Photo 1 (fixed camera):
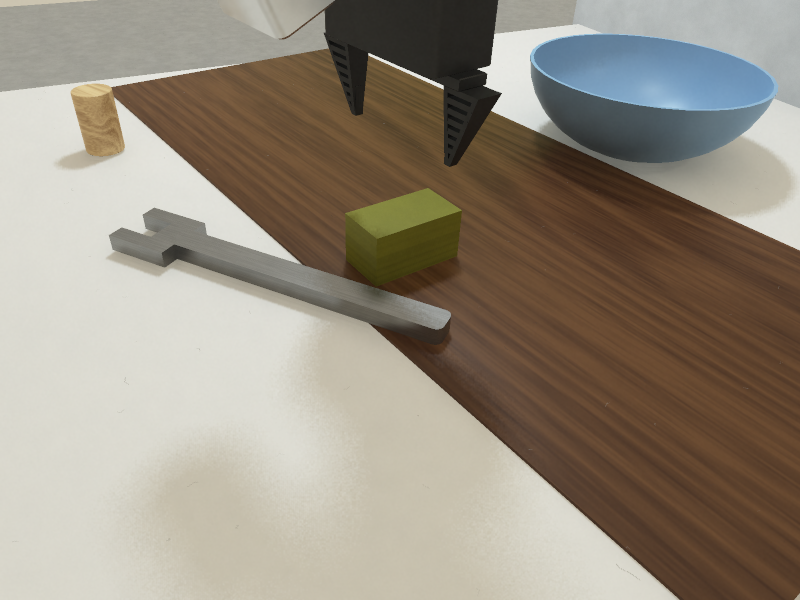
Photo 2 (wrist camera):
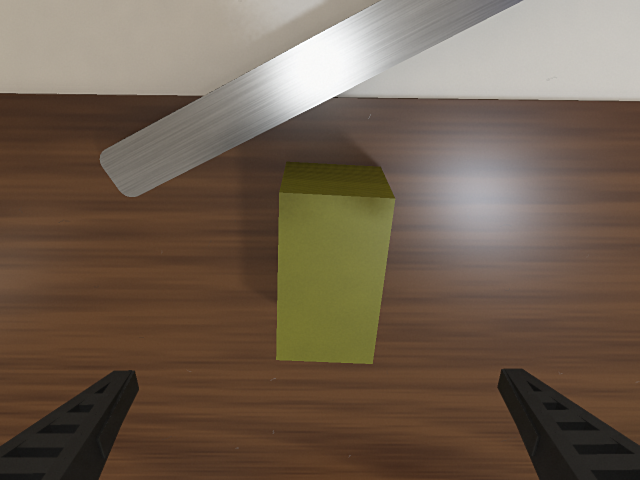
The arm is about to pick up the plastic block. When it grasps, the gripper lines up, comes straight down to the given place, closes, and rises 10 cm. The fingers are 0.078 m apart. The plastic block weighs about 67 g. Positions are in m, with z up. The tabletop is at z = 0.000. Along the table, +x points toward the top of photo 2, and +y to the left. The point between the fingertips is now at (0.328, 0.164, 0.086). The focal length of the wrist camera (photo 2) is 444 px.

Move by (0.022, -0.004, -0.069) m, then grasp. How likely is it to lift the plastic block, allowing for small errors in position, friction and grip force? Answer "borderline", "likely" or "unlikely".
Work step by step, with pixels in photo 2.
Open fingertips: (212, 183) and (445, 182)
Their height above the table: 0.017 m
Way in: clear.
The fingers overlap it by 0.017 m from their tips.
Width at the pads: 0.034 m
Once gripped, the pads press on it head-on.
Weight: about 67 g
Center of mass: (329, 262), 0.031 m horizontally from the middle of where it's gripped
The pads can hold that.
Answer: likely
